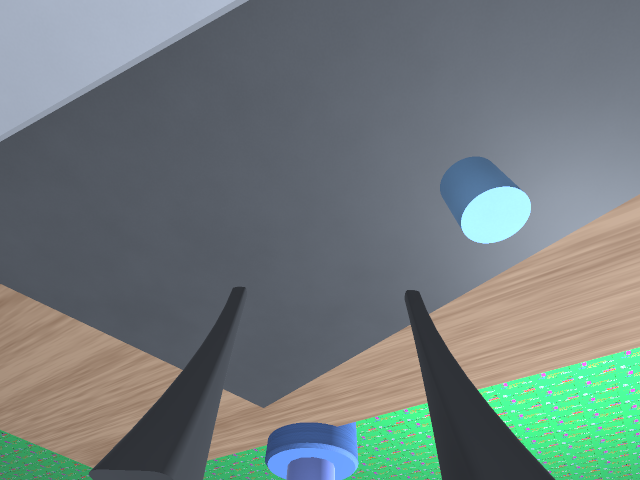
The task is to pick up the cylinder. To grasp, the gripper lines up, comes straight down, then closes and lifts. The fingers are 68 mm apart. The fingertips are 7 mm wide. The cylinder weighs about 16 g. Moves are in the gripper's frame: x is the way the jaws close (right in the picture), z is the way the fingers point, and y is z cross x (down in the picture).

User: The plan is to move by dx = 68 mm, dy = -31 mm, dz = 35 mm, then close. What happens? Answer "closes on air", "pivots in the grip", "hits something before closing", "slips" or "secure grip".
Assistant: secure grip

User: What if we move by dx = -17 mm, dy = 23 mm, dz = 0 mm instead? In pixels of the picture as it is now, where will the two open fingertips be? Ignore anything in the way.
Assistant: (217, 326) and (361, 329)

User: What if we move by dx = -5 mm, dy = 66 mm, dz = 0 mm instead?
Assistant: (254, 378) and (377, 381)

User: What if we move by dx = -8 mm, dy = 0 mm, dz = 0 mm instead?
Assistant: (228, 291) and (386, 294)

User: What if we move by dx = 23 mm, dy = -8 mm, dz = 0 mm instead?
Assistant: (300, 279) and (464, 282)
